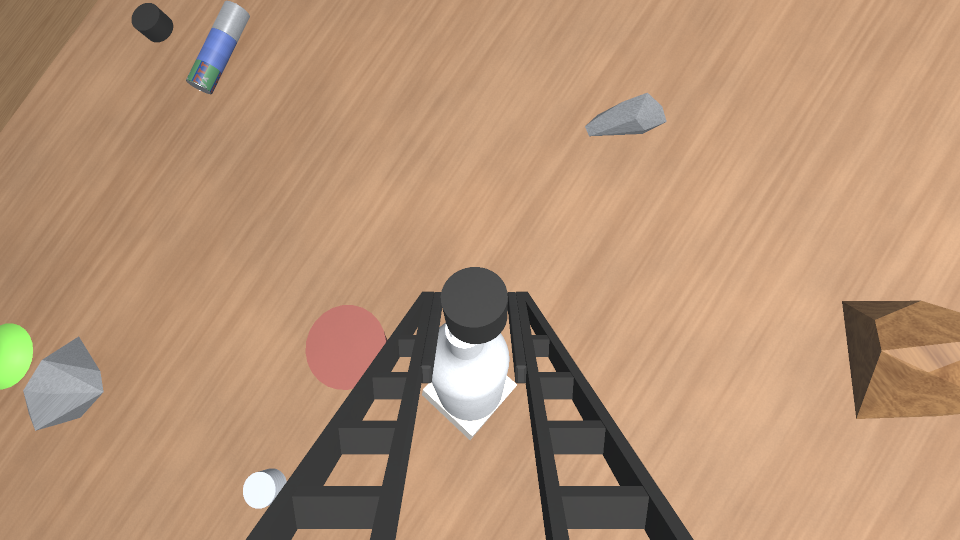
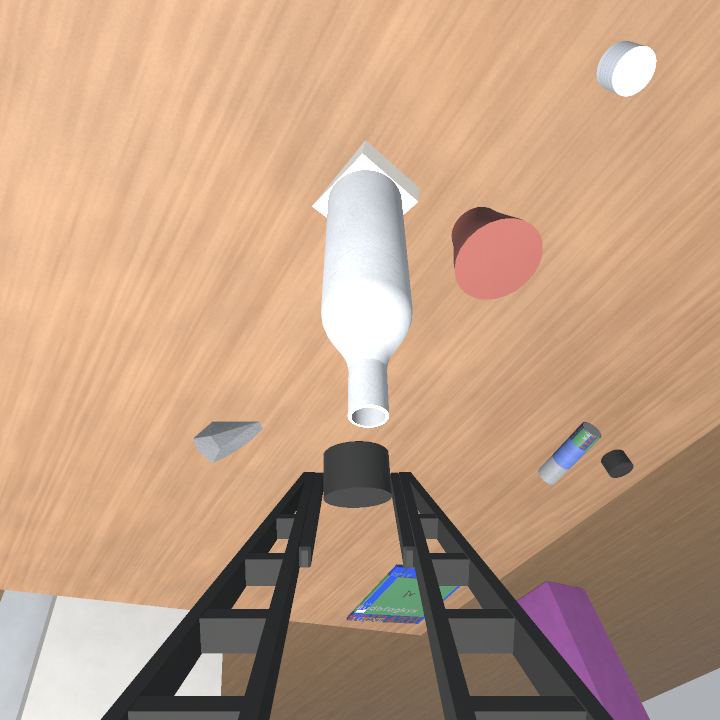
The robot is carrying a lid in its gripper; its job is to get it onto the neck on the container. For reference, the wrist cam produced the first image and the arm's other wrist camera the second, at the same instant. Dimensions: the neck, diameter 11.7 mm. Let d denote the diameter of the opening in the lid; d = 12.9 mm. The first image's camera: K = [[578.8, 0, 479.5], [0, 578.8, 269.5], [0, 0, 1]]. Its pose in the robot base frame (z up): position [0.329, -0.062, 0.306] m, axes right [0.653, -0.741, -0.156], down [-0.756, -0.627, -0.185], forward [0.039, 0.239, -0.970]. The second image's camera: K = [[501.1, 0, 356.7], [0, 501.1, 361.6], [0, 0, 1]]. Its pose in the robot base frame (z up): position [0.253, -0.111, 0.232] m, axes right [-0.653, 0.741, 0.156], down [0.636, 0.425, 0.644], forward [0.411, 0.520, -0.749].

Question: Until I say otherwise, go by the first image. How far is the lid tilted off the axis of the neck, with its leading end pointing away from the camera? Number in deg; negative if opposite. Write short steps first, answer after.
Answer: If it were straight, the lid would be seen about 16° from end-on
It's seen about 24° from end-on
Its tail end leans 24 - 16 = 8° away from the camera, so its leading end points towards the camera
=> -8

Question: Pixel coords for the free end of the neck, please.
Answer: (464, 328)

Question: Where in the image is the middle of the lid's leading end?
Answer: (476, 315)

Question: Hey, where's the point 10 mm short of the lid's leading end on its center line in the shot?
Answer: (474, 299)

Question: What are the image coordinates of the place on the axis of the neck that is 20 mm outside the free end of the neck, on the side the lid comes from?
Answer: (462, 308)

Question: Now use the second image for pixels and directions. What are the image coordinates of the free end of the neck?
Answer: (368, 417)

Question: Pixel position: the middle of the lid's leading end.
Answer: (355, 453)

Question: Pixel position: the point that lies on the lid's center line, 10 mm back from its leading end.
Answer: (357, 490)

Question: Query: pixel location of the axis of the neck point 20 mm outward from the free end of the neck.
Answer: (369, 483)

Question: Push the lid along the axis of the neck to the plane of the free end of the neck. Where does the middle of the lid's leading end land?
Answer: (356, 418)

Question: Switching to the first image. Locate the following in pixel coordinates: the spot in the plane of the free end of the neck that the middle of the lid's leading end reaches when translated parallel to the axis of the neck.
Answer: (476, 325)

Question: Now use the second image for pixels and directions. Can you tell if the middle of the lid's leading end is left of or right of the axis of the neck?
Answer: Left
